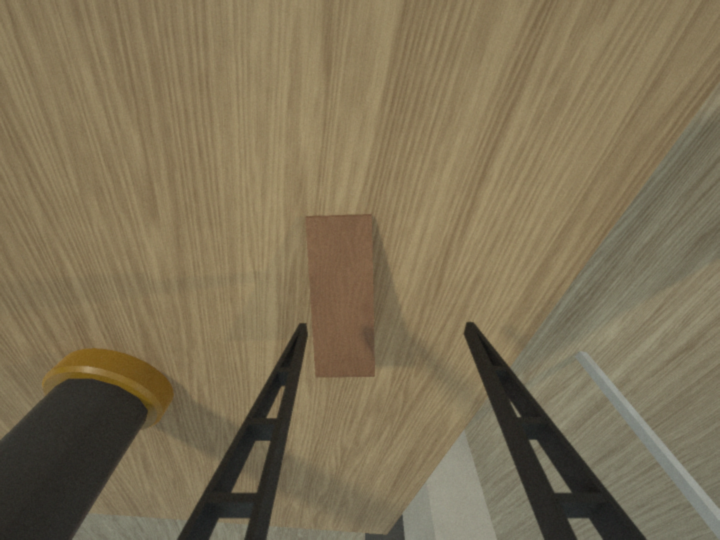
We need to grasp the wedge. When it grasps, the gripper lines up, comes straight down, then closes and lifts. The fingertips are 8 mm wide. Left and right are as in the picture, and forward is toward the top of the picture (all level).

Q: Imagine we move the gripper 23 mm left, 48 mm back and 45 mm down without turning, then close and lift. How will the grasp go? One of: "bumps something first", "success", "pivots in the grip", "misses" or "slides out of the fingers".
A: success

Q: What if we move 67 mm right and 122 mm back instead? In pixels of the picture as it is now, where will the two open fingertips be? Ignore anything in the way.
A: (422, 457) and (527, 457)

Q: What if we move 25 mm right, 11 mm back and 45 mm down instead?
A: (361, 289) and (479, 288)
